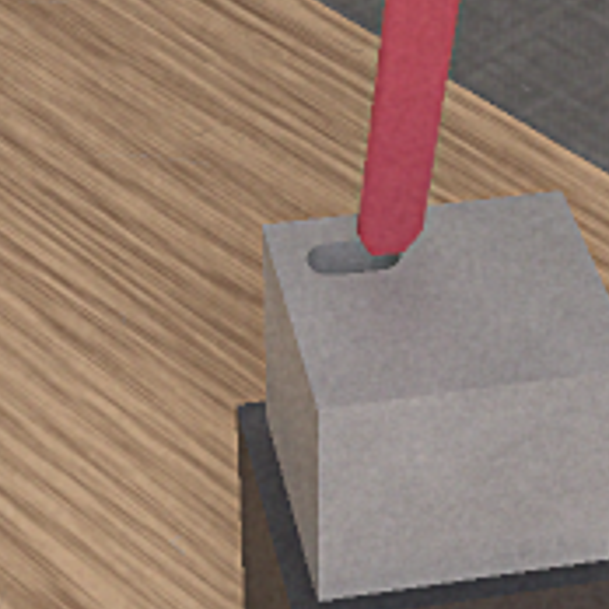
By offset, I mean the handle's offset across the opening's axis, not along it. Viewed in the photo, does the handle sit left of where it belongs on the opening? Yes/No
No

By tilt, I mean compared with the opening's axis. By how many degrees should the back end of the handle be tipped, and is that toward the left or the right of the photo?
5°, toward the left.

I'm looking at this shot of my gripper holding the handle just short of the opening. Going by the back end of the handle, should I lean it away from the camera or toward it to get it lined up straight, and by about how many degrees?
Away from the camera, 5°

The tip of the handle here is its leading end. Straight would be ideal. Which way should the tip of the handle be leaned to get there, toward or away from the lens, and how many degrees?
Toward the lens, 5°
